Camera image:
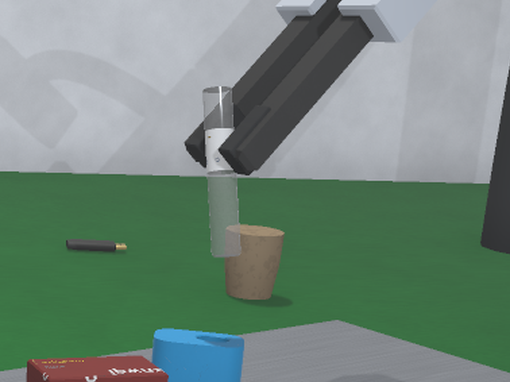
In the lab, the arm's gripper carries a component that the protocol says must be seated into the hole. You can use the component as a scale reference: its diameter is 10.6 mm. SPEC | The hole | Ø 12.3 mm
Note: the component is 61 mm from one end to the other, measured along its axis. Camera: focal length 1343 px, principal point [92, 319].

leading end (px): [226, 255]
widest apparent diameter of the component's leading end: 26 px
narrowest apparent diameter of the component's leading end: 3 px
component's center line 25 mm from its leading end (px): [222, 187]
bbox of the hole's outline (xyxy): [196, 335, 229, 341]
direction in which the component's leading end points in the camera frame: [0.05, 1.00, -0.06]
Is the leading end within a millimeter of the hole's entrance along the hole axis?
no
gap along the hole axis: 32 mm
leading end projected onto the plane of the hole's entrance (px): [217, 341]
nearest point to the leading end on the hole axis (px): [221, 253]
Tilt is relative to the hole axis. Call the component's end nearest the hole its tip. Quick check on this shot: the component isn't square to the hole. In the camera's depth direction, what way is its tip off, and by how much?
Toward the camera, 13°
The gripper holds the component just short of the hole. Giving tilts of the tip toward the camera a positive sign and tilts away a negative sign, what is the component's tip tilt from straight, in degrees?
+13°
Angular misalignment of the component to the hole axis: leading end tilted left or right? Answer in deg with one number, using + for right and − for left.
9
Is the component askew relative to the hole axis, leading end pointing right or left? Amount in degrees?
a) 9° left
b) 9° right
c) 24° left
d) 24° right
b
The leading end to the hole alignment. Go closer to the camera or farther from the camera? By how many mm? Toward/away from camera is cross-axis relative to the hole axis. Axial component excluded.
Hard to tell from this view: probably between 4 mm closer and 8 mm farther. I'd look again from closer, or from another side.
